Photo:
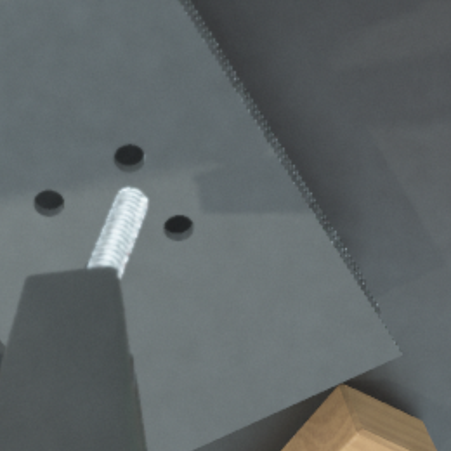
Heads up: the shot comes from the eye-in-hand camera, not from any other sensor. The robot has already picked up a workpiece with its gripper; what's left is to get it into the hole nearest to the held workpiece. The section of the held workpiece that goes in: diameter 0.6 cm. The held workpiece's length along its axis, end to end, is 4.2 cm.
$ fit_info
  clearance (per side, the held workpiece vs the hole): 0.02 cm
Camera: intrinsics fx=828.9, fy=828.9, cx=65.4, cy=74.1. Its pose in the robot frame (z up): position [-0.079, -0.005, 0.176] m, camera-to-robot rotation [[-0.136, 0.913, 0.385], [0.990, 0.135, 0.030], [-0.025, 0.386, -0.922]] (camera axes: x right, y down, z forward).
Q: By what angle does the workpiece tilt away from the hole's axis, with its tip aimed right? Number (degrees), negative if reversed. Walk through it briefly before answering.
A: Tip at (133,199)
10 mm back along its center line: (117,236)
If it were straight, that would be at (136,229)
The difference has a component of 18.7 px left
At about 5.79 px/mm, that's 18.7 / 5.79 = 3.2 mm
Its tail end leans asin(3.2 / 10) = 19° that way, so its tip points right
Final answer: 19
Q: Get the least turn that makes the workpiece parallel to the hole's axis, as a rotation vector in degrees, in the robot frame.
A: [-16, -14, 0]
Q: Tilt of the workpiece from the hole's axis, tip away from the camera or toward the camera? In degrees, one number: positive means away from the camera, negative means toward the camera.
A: -10
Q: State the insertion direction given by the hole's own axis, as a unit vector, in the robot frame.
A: [0.00, 0.00, -1.00]
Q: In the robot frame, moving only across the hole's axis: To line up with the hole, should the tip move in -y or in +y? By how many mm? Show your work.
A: Move right ≈ 0.1 mm, along [-0.25, 0.97, 0.00]
Move away from the camera ≈ 0.0 mm, along [0.97, 0.25, 0.00]
y: 0.1 × 0.97 + 0.0 × 0.25 = 0.1 mm
Final answer: +y, 0.1 mm
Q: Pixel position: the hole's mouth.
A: (129,158)
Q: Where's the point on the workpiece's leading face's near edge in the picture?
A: (131,187)
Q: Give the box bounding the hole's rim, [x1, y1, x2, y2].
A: [113, 144, 145, 172]
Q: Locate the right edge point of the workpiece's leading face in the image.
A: (148,201)
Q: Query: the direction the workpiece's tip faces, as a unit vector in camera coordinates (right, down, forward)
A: [0.33, -0.54, 0.78]
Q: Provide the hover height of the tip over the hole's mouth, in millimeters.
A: 15.5 mm
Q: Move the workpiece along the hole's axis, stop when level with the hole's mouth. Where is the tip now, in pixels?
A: (129,158)
